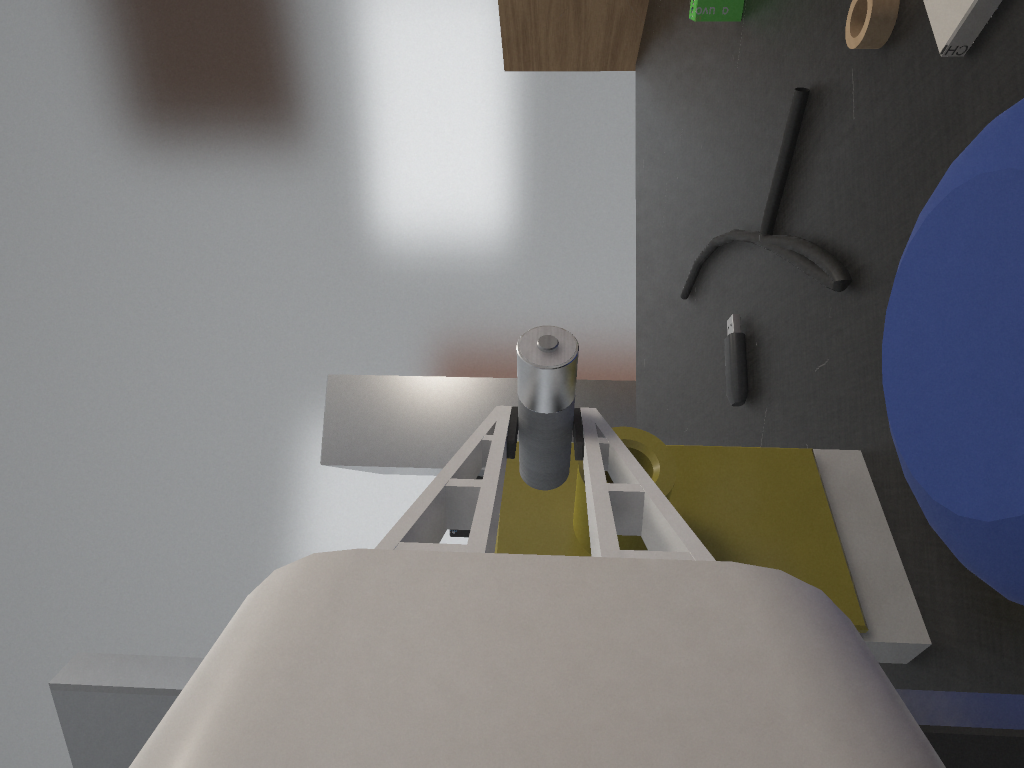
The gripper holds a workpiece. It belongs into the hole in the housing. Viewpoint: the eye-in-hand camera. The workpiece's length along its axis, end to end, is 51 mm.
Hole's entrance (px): (627, 465)
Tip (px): (544, 469)
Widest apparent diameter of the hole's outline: 54 px
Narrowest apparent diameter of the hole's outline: 43 px
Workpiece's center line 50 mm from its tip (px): (547, 345)
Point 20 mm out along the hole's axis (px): (635, 422)
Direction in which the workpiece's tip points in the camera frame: [0.02, 0.67, 0.75]
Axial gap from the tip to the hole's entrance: 1.5 mm
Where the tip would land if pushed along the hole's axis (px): (544, 472)
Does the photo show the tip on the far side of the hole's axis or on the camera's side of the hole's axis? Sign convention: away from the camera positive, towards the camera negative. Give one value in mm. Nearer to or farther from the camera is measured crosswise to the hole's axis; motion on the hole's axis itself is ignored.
-6.0
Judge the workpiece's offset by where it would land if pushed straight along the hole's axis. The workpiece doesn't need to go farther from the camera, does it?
Yes, it does.
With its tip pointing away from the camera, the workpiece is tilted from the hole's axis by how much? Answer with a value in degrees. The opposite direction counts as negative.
-0.5
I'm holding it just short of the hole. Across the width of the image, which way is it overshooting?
To the left.
